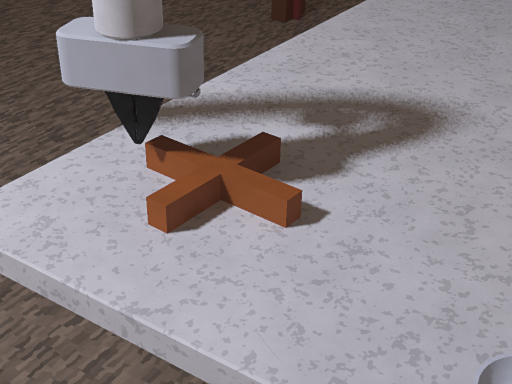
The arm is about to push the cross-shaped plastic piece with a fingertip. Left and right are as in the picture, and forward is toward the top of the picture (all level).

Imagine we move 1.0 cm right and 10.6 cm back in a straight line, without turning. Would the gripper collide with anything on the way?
No
